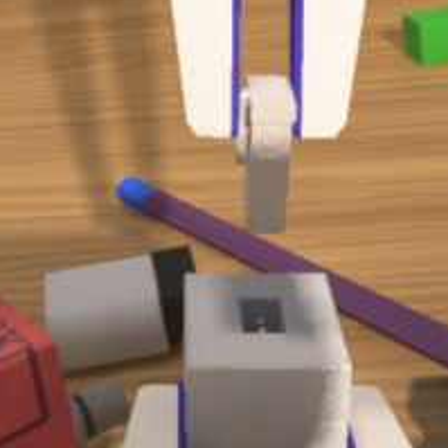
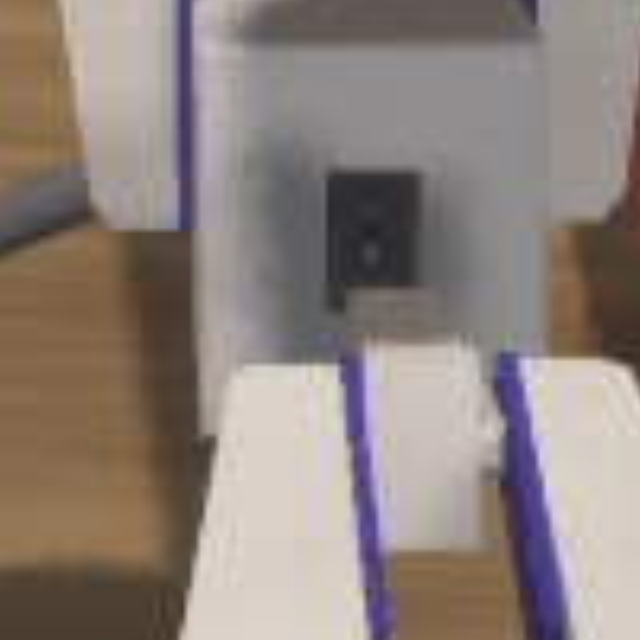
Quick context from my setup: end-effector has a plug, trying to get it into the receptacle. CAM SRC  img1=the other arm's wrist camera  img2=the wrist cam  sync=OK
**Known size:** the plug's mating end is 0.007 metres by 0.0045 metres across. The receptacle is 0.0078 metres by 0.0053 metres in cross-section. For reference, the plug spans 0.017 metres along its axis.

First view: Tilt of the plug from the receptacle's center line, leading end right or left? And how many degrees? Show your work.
Leading end at x=263, y=219
10 mm back along its center line: x=267, y=146
If it were straight, that would be at x=266, y=144
The difference has a component of 1.4 px right
At about 8.47 px/mm, that's 1.4 / 8.47 = 0.2 mm
Its tail end leans asin(0.2 / 10) = 1° that way, so its leading end points left
Answer: 1 degree left
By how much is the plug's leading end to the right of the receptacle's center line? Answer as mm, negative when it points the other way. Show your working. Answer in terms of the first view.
Leading end at x=263, y=219, receptacle at x=261, y=315
Gap along the axis ≈ 11.9 mm
Pushed straight in, it lands at x=260, y=304
Its miss has a component of 1.4 px left
Scale that way ≈ 8.06 px/mm
Offset = 1.4 / 8.06 = 0.2 mm
Answer: -0.2
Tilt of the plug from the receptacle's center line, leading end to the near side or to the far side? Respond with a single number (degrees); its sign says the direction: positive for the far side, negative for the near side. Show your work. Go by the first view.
If it were straight, the plug would be seen about 63° from end-on
It's seen about 59° from end-on
Its tail end leans 63 - 59 = 4° to the near side, so its leading end points to the far side
Answer: 4
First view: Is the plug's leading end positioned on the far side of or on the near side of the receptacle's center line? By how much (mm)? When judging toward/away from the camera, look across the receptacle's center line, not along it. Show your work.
The first view: leading end at x=263, y=219, receptacle at x=261, y=315
The second view: leading end at x=393, y=358, receptacle at x=374, y=240
Let g be the gap along the axis, d the offset away from the first view's camera, and s the offset to the right in the first view
s ≈ -0.2 mm
In the first view it looks 11.4 mm out along the axis: 0.85 g + 0.53 d = 11.4
In the second view it looks 5.7 mm out along the axis: 0.28 g + 0.89 d - 0.35 s = 5.7
Solving: g = 11.8 mm, d = 2.6 mm
Answer: 2.6 mm to the far side
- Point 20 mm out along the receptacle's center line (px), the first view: x=267, y=167
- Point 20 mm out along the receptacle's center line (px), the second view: x=409, y=358
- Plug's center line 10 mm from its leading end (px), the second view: x=409, y=410
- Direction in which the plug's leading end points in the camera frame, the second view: [-0.02, 0.03, 1.00]
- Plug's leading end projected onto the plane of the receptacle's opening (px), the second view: x=373, y=288
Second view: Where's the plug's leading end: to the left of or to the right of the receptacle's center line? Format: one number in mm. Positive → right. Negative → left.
-0.8
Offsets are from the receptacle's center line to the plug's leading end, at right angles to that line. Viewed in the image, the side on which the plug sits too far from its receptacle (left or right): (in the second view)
Left
